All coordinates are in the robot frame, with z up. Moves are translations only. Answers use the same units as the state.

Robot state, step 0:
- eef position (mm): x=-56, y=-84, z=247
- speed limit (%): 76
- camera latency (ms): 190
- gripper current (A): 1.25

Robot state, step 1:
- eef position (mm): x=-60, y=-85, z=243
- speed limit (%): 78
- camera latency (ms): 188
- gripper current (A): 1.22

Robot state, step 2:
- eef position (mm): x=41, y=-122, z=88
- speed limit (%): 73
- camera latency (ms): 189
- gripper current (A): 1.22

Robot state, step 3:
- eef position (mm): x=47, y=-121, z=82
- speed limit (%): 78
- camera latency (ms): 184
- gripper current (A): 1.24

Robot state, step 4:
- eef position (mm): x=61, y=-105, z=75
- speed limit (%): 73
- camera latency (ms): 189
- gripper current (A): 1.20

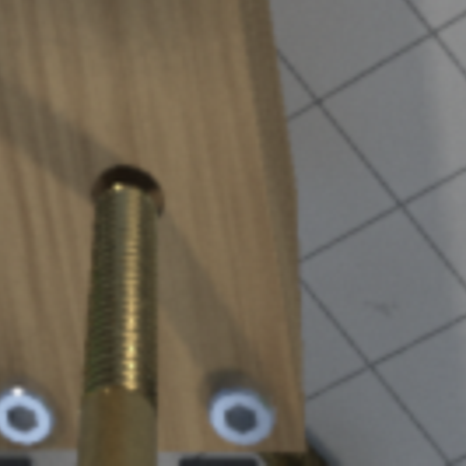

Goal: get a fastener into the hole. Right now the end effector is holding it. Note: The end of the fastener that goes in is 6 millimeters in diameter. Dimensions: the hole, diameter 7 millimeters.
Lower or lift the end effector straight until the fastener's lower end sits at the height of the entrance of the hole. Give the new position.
x=61, y=-105, z=73

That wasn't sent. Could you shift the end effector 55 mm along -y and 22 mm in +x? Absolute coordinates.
x=83, y=-160, z=75

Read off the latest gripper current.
1.20 A
